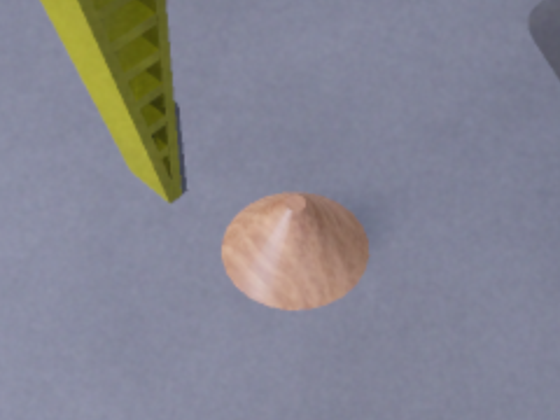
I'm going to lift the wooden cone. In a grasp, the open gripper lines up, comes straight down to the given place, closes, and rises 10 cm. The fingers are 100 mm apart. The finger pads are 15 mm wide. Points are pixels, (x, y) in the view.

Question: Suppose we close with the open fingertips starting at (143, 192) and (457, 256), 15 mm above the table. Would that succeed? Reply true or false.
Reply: false
